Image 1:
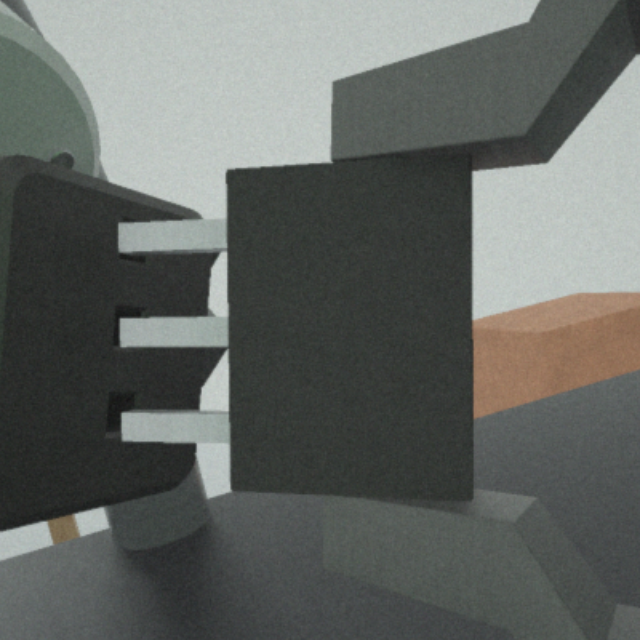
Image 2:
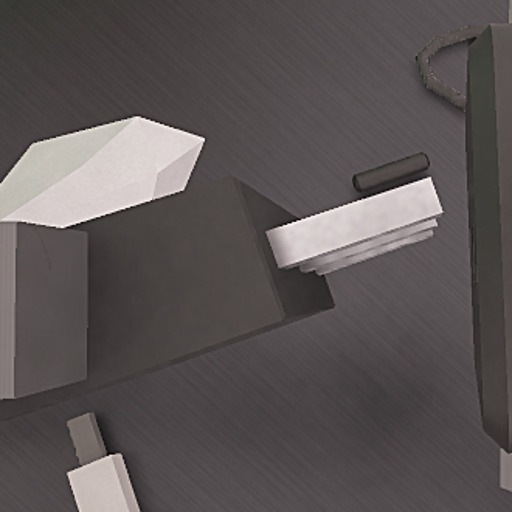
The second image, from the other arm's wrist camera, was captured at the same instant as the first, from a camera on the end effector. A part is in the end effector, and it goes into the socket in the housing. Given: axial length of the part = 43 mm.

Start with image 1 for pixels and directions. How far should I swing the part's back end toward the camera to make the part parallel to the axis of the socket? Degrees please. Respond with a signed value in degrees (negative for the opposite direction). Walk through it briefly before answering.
If it were straight, the part would be seen about 45° from end-on
It's seen about 62° from end-on
Its back end leans 62 - 45 = 17° away from the camera, so its leading end points toward the camera
Answer: +17

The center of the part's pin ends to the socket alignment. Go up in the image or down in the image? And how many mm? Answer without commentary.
Up, 0.5 mm

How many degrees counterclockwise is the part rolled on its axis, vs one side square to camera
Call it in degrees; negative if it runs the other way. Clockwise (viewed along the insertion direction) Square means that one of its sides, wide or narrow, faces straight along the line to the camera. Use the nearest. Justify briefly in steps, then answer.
Across its leading end, its midline runs from (125, 225) to (129, 438)
Square to the camera, that would run from (125, 225) to (129, 438)
So it's rolled about 0°
Answer: 0

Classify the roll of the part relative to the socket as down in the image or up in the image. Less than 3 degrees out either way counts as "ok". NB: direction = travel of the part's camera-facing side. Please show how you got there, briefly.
Across its leading end, its midline runs from (125, 225) to (129, 438)
Matched to the socket, that would run from (127, 226) to (127, 439)
So it's rolled about 2° down in the image
Answer: ok

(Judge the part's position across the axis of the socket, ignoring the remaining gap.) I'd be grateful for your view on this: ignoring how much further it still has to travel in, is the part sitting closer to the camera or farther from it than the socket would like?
closer

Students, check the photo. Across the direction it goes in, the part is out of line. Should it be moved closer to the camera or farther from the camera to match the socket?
Farther

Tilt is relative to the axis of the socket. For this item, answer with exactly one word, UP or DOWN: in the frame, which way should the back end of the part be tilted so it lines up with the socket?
DOWN
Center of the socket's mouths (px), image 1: (131, 329)
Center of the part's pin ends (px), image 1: (127, 332)
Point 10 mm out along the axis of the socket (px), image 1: (186, 334)
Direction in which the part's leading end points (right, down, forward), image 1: [-0.98, 0.01, 0.21]
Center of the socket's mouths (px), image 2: (473, 255)
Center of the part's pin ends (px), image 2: (431, 212)
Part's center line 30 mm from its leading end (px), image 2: (172, 300)
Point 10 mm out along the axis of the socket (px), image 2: (387, 258)
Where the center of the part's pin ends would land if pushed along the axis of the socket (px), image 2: (471, 210)
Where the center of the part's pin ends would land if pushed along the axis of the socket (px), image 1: (101, 330)
